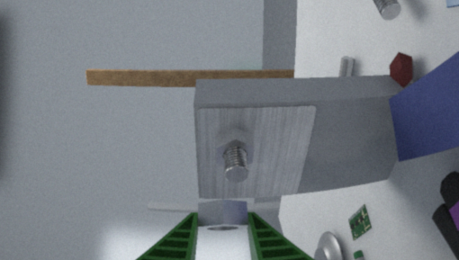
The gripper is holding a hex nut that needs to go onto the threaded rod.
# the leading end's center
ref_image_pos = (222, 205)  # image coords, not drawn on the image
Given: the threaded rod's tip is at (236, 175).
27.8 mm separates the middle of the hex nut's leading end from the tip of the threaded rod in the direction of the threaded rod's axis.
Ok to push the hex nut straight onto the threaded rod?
No. Swing the hex nut's tail end 24° towards the camera, pivoting on its leading end. Move the hex nut 9.7 mm right and 5.2 mm away from the camera. Then guide it straight on.

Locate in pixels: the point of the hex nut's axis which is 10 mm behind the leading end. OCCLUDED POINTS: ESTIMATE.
(222, 222)

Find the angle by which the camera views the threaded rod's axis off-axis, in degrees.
47

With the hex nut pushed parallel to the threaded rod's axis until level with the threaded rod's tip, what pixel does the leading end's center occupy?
(221, 170)
